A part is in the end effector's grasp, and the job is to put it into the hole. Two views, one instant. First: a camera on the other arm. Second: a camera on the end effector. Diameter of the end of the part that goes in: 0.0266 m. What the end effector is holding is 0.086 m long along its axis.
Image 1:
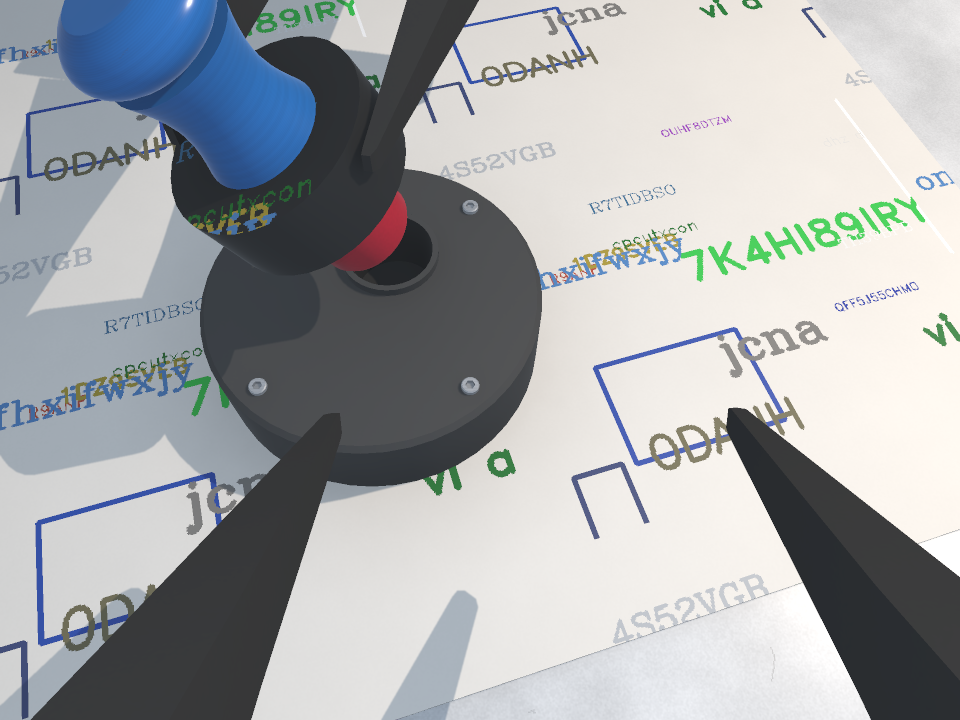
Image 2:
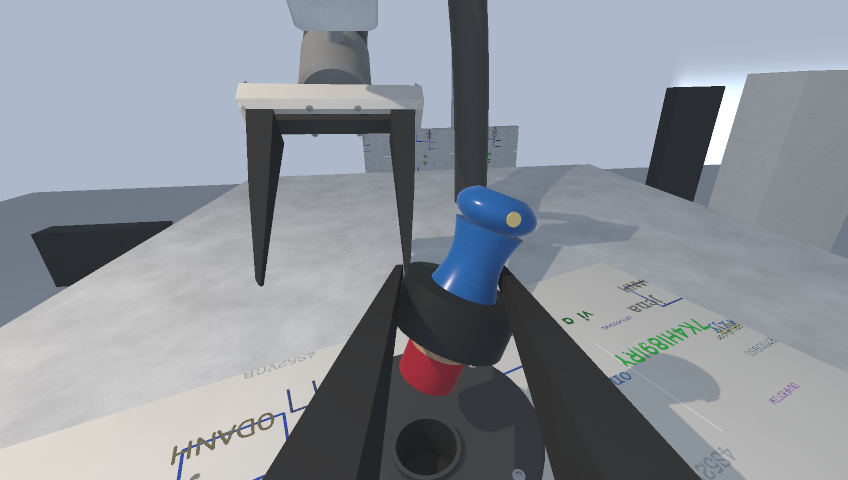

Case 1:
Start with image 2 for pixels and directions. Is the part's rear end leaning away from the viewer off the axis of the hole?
Yes
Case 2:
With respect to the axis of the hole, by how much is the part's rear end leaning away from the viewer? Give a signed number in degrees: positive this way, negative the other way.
+11
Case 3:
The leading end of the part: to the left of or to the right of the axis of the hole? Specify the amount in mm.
1.0 mm right
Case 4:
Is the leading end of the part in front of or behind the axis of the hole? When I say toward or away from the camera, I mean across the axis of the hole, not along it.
Behind
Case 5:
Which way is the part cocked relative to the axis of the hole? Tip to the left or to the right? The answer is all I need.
Left
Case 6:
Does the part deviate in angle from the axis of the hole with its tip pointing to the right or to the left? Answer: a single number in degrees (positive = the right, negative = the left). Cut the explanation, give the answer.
-22
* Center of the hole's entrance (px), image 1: (389, 249)
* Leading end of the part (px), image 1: (366, 228)
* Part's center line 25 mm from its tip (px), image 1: (311, 178)
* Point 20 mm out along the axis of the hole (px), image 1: (382, 206)
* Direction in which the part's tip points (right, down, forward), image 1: [0.40, 0.34, 0.85]
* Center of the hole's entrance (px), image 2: (426, 444)
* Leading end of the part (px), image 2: (426, 375)
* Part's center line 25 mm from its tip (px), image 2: (447, 327)
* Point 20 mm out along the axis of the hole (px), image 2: (425, 411)
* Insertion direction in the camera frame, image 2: [0.02, 0.92, 0.39]
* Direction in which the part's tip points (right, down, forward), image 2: [-0.35, 0.92, 0.19]
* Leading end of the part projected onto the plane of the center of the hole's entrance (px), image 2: (427, 418)
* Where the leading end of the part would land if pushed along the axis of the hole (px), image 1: (377, 284)
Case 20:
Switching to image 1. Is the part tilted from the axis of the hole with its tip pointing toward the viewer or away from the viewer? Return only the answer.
Away
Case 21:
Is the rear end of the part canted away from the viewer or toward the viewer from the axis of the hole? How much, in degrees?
2° toward
